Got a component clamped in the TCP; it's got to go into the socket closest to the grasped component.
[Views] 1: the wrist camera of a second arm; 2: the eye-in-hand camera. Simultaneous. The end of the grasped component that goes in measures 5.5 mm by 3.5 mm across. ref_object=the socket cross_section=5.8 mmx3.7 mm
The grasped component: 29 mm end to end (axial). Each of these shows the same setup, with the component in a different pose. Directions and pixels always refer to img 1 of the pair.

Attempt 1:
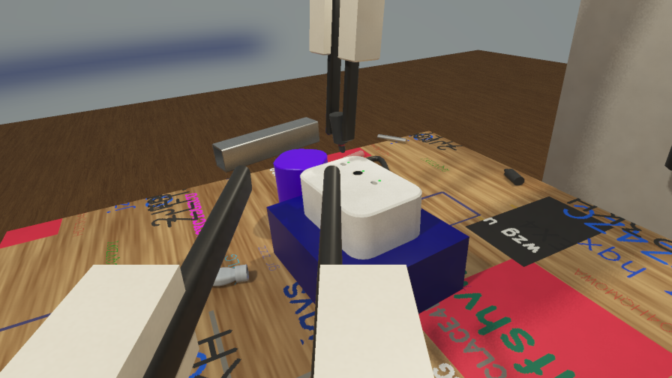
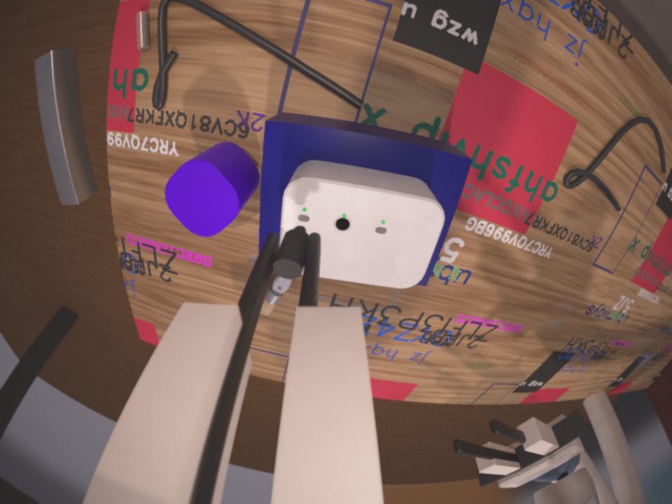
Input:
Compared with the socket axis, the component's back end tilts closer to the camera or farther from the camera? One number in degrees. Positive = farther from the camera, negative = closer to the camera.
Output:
-1
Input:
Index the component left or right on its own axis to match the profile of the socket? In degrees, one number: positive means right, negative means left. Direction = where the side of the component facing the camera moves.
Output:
-3
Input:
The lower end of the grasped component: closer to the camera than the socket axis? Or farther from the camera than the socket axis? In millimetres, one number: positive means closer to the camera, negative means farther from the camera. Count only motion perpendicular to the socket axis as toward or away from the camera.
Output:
0
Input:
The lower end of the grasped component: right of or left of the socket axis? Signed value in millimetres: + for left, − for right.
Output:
0
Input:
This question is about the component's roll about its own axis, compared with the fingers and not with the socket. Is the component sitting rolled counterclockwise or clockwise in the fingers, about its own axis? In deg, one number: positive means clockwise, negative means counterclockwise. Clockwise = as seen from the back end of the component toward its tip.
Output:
5

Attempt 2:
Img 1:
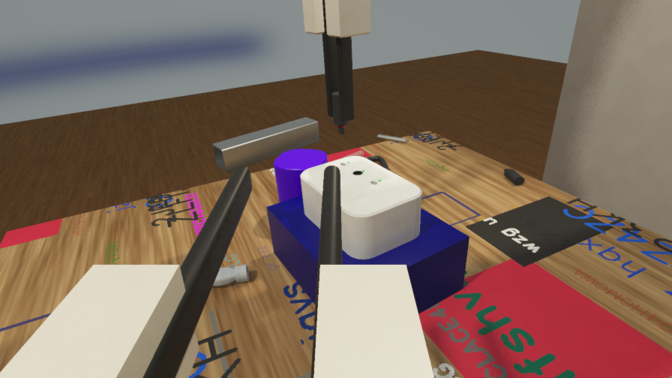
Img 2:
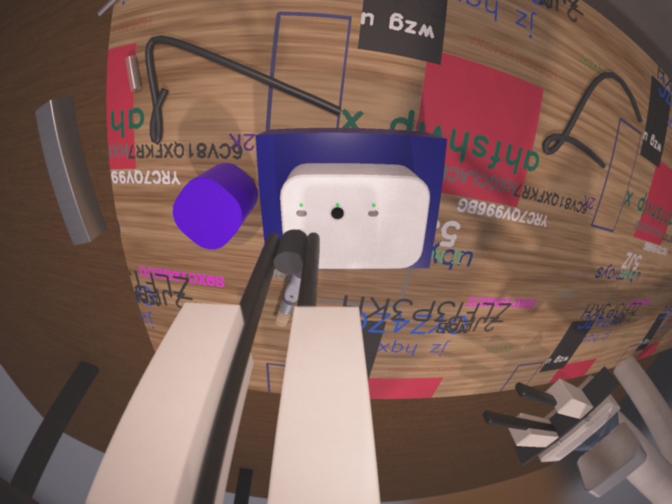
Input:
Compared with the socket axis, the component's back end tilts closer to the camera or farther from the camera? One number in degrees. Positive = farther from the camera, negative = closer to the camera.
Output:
0
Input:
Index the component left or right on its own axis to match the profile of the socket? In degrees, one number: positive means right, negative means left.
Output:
0
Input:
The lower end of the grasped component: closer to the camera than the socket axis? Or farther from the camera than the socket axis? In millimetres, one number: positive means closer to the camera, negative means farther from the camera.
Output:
0
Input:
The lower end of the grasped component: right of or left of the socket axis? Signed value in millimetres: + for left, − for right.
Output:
0
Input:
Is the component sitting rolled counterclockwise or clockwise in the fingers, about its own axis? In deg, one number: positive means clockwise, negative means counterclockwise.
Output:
0

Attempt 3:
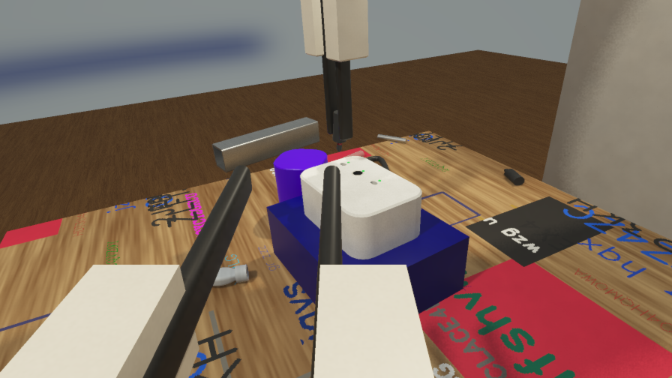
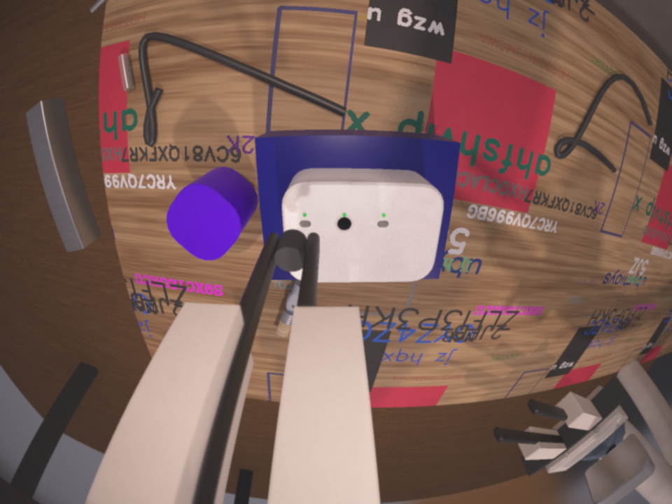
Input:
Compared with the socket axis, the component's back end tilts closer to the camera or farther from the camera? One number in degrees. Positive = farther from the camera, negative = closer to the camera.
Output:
1
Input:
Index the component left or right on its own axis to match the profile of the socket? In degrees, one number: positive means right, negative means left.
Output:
21
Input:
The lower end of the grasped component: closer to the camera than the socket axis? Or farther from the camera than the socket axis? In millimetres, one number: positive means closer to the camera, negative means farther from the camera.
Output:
-3
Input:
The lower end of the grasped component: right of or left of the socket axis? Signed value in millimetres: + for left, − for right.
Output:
3
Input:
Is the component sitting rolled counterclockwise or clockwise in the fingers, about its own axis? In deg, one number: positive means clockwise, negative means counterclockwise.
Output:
21

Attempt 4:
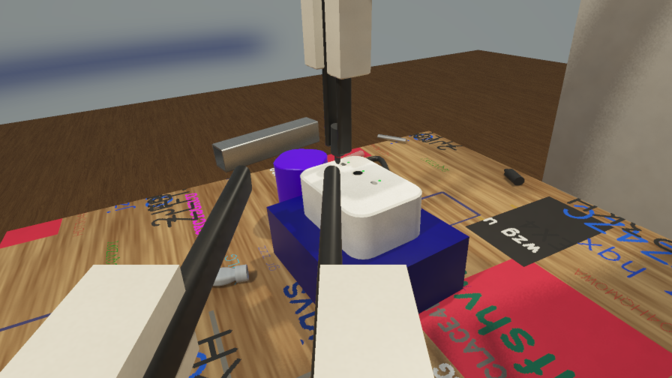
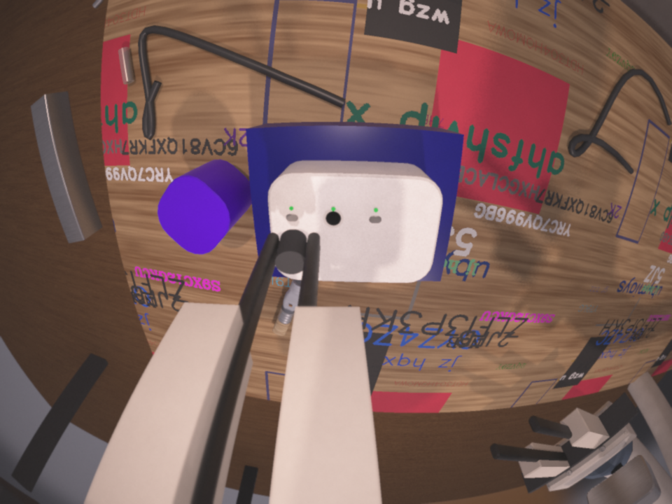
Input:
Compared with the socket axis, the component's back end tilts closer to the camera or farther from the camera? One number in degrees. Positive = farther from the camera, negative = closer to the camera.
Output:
-6
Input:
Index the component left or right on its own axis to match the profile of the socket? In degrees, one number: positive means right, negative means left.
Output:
6
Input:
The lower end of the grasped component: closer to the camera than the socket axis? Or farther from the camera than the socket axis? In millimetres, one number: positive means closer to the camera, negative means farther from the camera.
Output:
4
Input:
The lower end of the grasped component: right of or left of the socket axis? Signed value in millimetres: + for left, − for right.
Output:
4
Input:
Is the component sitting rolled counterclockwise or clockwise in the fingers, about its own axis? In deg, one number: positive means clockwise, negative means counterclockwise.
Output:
6

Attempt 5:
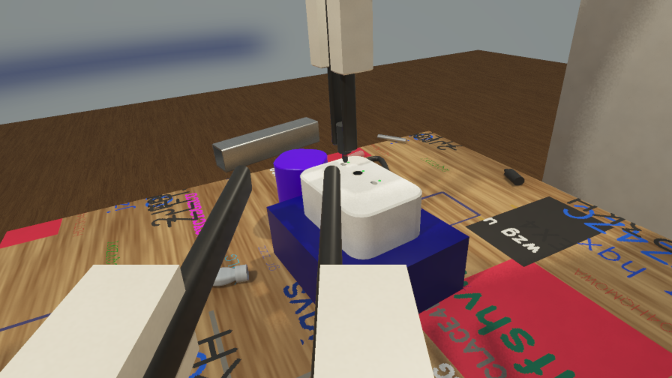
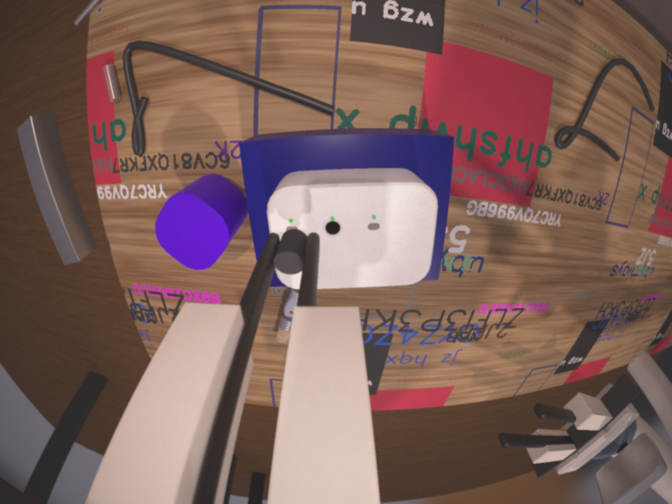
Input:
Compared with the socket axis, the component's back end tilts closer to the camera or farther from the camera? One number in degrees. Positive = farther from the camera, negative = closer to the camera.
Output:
0
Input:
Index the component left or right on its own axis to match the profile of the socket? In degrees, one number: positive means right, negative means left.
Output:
13
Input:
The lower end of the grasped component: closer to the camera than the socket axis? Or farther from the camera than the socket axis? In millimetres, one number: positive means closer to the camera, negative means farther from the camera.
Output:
2
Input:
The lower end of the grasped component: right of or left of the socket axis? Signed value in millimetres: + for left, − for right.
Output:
-2
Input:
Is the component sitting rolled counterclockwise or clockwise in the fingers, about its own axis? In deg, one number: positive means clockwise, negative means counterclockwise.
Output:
11

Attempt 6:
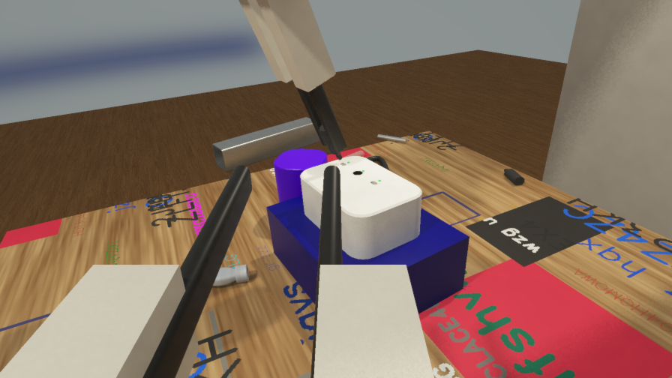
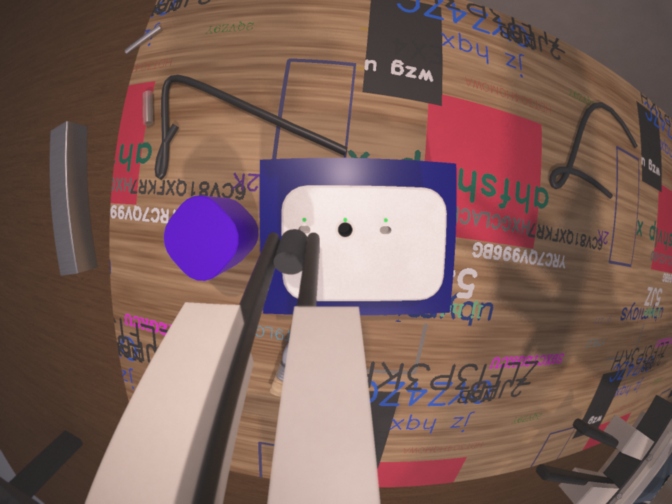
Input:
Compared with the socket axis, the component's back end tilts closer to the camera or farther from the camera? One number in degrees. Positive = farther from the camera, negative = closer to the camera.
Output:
-11
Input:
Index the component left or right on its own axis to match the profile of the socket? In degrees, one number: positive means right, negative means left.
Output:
8
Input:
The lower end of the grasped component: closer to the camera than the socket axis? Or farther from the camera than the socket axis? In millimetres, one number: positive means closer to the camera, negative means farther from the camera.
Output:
-2
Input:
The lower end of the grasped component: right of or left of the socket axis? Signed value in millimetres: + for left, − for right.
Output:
2
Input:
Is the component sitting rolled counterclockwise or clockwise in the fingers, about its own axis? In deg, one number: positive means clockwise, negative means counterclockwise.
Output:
8
